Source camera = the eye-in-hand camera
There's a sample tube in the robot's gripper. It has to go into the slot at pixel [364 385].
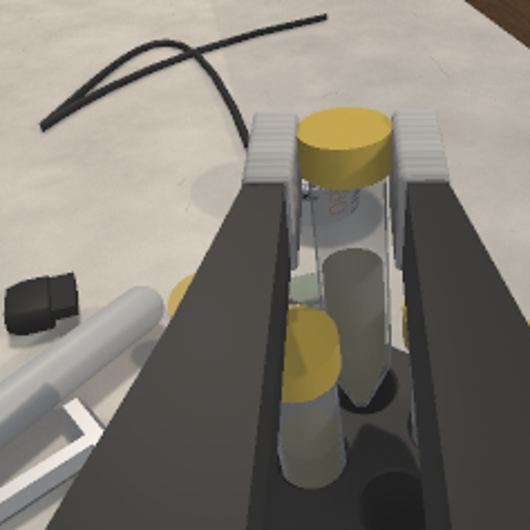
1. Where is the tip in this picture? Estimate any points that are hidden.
(361, 401)

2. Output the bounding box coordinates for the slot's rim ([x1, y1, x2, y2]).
[332, 359, 395, 412]

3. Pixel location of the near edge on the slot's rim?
(366, 412)

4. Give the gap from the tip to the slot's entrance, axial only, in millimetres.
5 mm

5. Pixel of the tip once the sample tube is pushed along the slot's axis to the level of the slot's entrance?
(362, 415)

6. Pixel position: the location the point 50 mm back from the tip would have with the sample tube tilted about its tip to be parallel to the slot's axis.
(345, 228)

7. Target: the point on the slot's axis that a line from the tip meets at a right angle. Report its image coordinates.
(362, 370)

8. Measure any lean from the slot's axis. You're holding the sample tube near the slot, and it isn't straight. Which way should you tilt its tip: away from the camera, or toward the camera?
away

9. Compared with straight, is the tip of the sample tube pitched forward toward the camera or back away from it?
The tip is pitched forward toward the camera.

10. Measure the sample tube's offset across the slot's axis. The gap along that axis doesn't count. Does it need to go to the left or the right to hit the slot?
right

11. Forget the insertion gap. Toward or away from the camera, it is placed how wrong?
Too much toward the camera

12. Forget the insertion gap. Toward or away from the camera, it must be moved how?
Away from the camera
